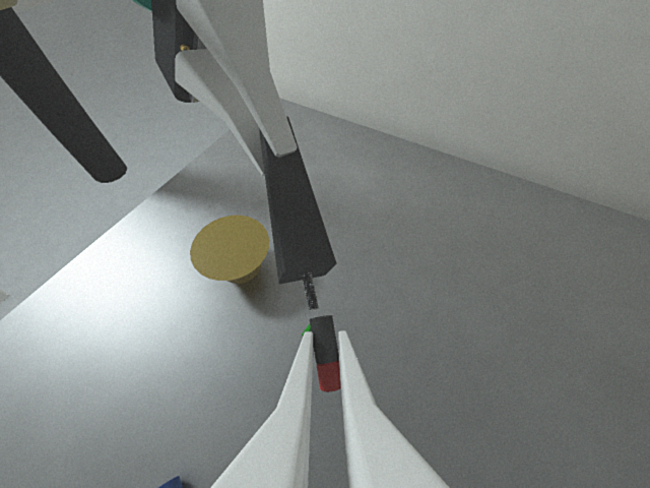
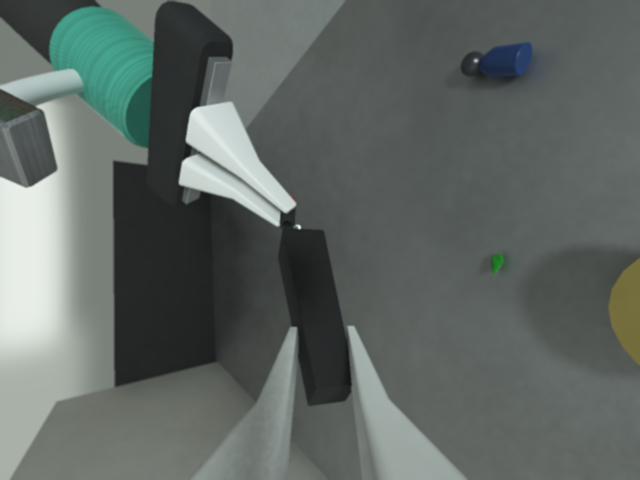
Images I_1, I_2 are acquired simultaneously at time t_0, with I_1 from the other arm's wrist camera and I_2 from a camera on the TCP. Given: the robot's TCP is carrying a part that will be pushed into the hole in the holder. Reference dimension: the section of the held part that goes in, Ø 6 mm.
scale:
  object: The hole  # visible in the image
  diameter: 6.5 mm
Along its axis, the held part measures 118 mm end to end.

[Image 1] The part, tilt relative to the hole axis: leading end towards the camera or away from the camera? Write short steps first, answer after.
If it were straight, the part would be seen about 87° from end-on
It's seen about 94° from end-on
Its back end leans 94 - 87 = 7° away from the camera, so its leading end points towards the camera
Answer: Towards
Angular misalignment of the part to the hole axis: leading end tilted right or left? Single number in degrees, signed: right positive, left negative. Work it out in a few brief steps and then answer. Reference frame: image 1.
Leading end at (314, 310)
50 mm back along its center line: (295, 223)
If it were straight, that would be at (299, 219)
The difference has a component of 5.5 px left
At about 1.78 px/mm, that's 5.5 / 1.78 = 3.1 mm
Its back end leans asin(3.1 / 50) = 4° that way, so its leading end points right
Answer: 4
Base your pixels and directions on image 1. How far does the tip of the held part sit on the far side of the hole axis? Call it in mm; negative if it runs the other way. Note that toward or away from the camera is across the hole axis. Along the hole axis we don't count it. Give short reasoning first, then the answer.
Image 1: leading end at (314, 310), hole at (320, 317)
Image 2: leading end at (297, 227), hole at (287, 224)
Let g be the gap along the axis, d the offset away from image 1's camera, and s the offset to the right in image 1
s ≈ -2.7 mm
In image 1 it looks 4.0 mm out along the axis: 1.0 g + 0.08 d = 4.0
In image 2 it looks 7.4 mm across the axis (right is positive): 0.95 d - 0.31 s = 7.4
Solving: g = 3.4 mm, d = 6.9 mm
Answer: 6.9
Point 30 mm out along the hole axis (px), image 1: (311, 258)
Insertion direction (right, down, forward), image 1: [0.17, 0.97, -0.16]
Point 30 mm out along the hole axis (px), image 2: (285, 252)
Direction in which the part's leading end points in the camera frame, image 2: [-0.20, -0.65, 0.73]
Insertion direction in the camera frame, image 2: [-0.07, -0.66, 0.74]
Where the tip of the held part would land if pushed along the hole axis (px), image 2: (297, 224)
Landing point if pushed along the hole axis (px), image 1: (315, 317)
